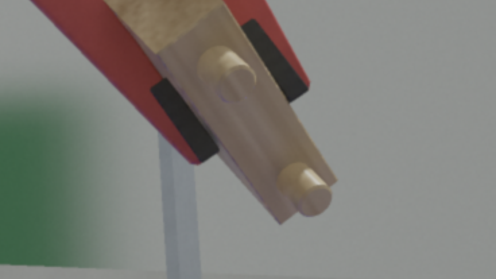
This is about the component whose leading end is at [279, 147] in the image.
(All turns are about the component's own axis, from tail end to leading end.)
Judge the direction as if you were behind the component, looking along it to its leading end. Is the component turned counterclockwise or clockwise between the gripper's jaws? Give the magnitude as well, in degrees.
Clockwise, 5°
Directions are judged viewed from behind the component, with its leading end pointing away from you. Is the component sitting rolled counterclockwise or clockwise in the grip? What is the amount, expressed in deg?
Clockwise, 5°
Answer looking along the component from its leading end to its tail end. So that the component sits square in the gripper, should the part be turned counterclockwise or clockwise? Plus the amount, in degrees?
Clockwise, 5°
